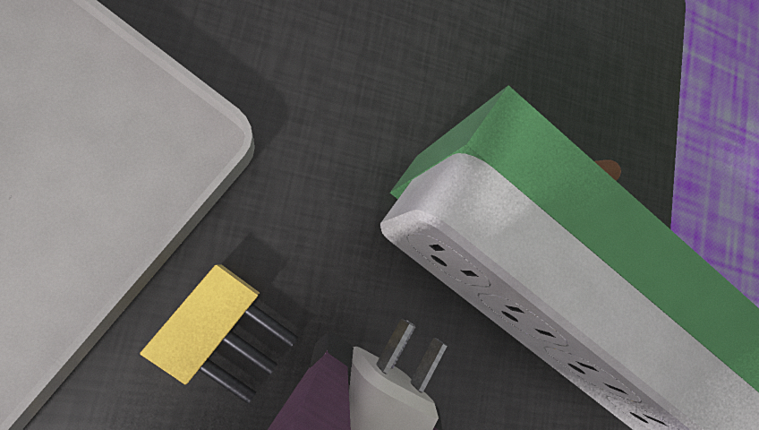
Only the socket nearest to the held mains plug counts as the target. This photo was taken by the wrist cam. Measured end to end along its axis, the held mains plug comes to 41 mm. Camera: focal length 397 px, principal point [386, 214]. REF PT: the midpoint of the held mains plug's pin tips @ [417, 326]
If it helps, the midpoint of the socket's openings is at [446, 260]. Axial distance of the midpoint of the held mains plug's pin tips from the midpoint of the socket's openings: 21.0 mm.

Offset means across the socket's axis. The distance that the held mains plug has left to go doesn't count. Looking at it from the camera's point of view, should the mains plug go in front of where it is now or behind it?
front
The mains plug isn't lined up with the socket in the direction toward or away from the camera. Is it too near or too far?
Too far
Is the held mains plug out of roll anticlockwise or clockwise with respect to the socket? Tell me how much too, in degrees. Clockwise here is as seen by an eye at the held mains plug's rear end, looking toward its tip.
clockwise, 7 degrees
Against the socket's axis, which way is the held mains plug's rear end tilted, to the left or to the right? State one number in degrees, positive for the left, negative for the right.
-4
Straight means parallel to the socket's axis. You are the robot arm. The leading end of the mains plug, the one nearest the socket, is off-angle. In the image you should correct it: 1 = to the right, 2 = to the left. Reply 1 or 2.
1
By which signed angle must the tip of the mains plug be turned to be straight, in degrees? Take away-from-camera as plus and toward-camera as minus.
+5°
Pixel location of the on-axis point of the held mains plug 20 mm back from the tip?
[384, 386]
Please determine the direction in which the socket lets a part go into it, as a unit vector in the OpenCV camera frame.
[0.57, -0.78, 0.25]
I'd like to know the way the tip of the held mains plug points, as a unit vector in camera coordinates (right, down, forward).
[0.50, -0.85, 0.18]
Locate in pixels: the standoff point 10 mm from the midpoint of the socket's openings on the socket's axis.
[428, 287]
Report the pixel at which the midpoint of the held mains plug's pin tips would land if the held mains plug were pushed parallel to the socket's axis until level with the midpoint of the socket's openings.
[453, 270]
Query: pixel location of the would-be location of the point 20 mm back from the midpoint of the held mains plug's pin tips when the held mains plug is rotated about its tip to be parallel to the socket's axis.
[379, 384]
